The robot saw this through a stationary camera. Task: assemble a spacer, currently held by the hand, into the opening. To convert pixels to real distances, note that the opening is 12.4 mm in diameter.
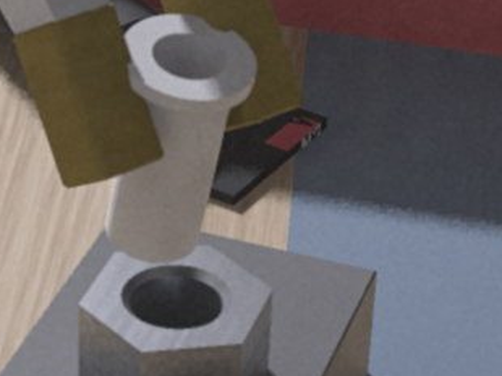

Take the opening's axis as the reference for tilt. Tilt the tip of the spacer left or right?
Right
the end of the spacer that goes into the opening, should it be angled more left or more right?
right
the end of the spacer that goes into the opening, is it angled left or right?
left
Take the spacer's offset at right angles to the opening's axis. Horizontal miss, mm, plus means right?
-3.4 mm
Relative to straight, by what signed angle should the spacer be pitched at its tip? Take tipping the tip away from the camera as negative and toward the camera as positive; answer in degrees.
+9°
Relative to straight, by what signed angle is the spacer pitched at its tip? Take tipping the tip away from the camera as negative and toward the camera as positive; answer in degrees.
-9°
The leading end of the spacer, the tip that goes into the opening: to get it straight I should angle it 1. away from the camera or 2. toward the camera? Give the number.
2
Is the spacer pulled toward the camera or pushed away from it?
pulled
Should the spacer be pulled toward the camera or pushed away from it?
pushed
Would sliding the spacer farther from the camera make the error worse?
No
